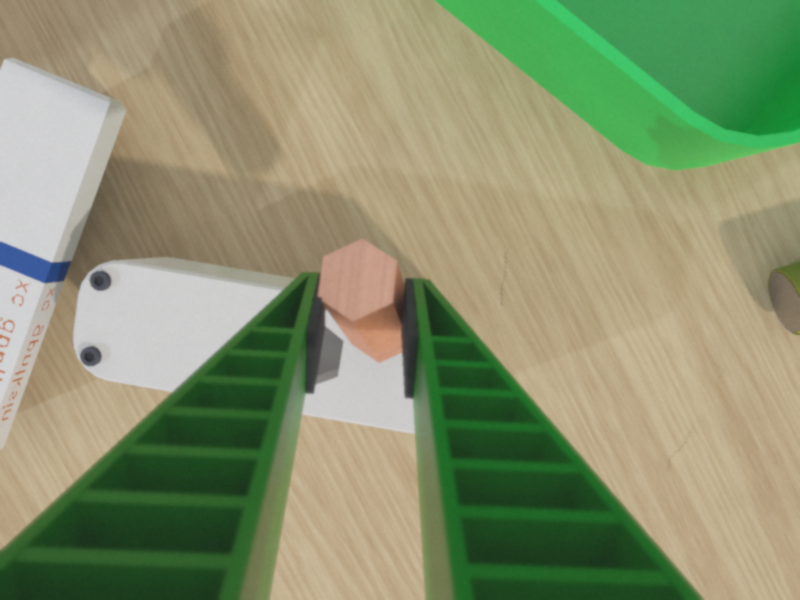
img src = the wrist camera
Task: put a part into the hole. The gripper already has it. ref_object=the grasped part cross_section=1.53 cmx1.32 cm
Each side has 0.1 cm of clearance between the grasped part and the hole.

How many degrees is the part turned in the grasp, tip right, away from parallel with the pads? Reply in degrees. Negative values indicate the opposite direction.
9
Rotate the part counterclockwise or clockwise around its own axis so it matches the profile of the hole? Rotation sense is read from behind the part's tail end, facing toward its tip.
clockwise
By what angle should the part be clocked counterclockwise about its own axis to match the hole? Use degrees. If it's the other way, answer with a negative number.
-5
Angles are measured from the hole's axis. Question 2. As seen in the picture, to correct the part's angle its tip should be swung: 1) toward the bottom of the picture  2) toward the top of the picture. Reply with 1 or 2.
2
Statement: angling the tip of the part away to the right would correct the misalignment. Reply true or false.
false
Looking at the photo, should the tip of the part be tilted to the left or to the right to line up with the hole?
To the left.
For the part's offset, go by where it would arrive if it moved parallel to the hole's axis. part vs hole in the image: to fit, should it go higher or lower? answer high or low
low
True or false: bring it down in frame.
True
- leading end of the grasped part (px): [382, 329]
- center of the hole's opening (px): [309, 353]
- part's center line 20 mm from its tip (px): [370, 304]
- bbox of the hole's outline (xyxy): [276, 319, 343, 387]
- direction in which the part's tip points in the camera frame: [0.10, 0.28, 0.95]
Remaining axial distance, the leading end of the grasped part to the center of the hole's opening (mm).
Unclear when looking along the axis: about 0 to 13 mm. A look from the side would settle it.
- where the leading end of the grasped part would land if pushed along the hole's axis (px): [385, 323]
